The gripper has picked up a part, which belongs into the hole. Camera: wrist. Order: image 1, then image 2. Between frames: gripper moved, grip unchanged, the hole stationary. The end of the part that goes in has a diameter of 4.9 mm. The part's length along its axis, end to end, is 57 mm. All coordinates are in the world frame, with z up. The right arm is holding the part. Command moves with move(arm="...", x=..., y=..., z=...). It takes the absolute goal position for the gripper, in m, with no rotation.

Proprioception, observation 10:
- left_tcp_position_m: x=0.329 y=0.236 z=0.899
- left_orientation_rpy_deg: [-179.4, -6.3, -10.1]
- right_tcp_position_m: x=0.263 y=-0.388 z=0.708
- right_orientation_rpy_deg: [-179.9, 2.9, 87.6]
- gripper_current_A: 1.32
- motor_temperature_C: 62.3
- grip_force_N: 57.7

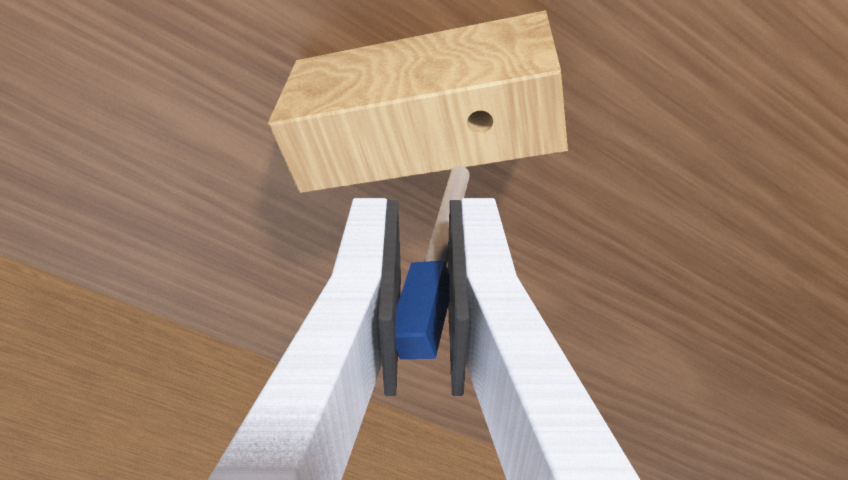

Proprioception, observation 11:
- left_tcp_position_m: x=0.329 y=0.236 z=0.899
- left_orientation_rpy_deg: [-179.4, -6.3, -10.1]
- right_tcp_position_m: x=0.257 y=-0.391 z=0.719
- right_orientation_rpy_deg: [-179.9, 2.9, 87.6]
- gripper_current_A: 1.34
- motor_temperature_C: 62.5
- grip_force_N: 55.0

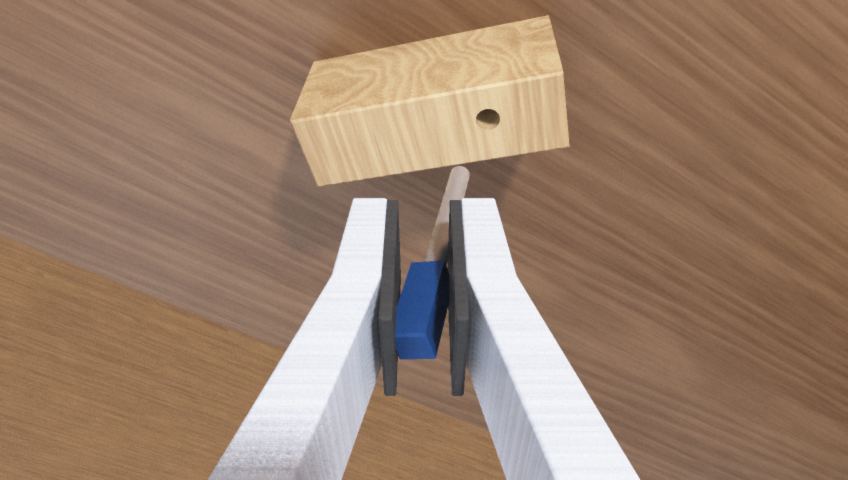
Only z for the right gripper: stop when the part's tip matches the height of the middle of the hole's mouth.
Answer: move(arm="right", x=0.257, y=-0.391, z=0.695)
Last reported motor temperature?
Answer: 62.5 C
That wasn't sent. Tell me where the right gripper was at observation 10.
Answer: x=0.263 y=-0.388 z=0.708
